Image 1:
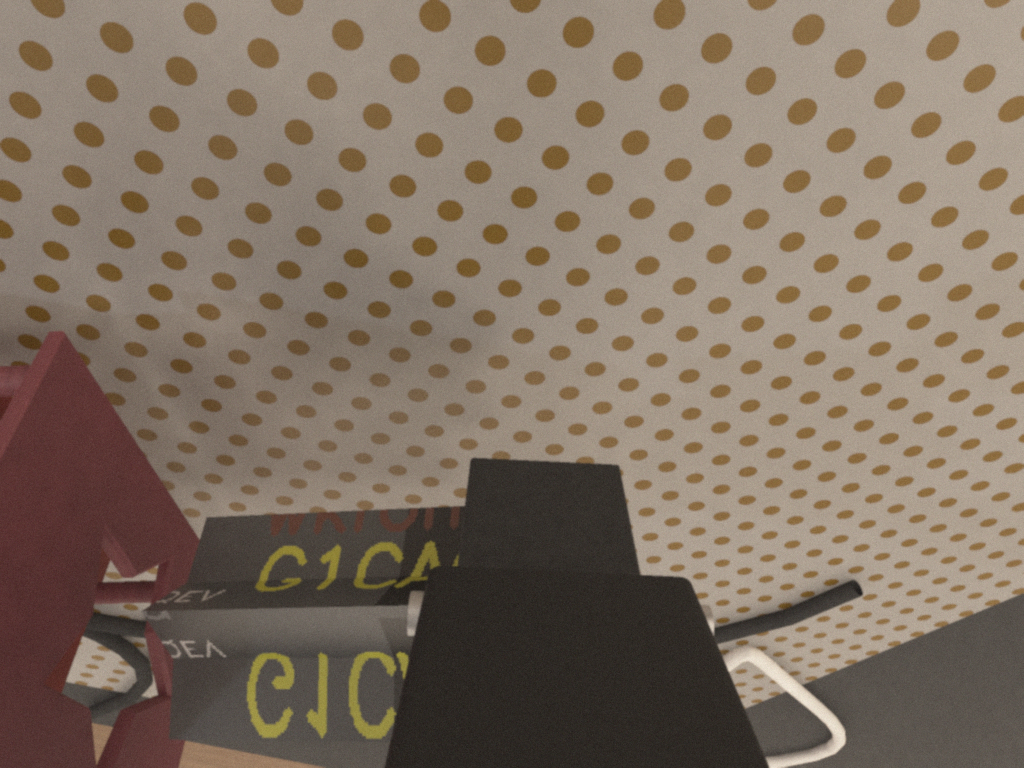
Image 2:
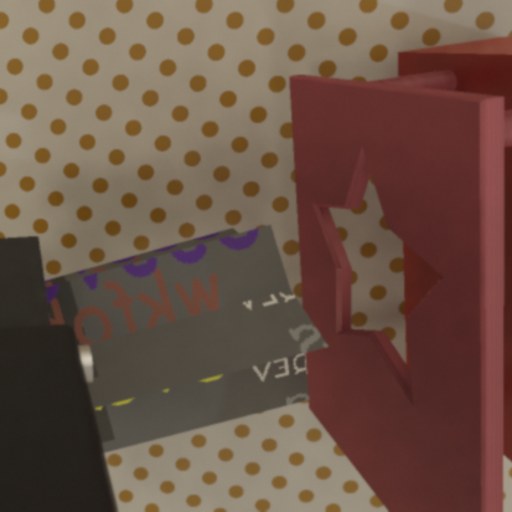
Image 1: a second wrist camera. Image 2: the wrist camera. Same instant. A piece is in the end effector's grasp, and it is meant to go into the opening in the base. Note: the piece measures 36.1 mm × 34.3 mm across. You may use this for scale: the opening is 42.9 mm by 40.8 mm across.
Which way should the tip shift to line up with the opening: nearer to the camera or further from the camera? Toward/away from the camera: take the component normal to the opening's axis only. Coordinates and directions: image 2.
nearer
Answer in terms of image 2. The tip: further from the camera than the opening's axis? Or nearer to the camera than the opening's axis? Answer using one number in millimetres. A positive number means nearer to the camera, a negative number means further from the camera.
-3
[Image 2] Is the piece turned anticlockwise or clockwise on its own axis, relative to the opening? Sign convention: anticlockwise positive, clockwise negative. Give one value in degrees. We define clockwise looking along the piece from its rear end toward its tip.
-18
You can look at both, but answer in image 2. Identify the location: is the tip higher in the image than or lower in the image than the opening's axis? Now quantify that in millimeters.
lower, 4 mm
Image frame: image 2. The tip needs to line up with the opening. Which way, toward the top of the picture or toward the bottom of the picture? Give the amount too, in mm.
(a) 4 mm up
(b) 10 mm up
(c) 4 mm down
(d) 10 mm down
a
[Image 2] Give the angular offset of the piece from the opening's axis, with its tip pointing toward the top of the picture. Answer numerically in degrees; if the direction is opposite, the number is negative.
9
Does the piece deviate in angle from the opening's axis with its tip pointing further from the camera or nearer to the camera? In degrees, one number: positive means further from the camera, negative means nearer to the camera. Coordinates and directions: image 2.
1
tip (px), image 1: (207, 626)
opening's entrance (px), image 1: (125, 647)
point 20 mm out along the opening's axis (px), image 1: (235, 644)
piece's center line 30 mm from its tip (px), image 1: (369, 623)
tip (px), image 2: (276, 302)
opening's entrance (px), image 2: (366, 271)
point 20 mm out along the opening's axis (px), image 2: (256, 282)
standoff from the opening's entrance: 16 mm
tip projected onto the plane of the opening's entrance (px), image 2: (364, 293)
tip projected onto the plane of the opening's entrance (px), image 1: (116, 629)
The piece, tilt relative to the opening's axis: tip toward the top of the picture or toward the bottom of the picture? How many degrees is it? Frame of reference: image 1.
up, 1°
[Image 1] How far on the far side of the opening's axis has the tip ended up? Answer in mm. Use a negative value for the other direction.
-4
